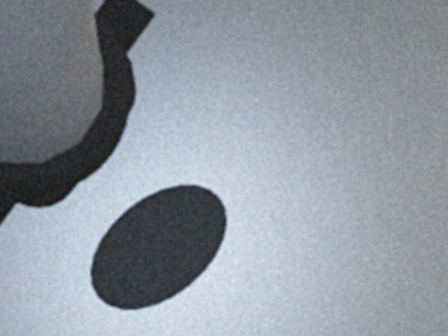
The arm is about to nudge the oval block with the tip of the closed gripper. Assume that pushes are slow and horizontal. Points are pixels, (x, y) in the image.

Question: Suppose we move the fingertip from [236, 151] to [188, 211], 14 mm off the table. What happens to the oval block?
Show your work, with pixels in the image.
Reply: In the image, it goes mostly down.
The center of mass is at [159, 247].
The push's line passes through the center of mass.
Pushing down, through the center of mass, slides it with almost no turn.
Answer: It slides along with almost no turn.
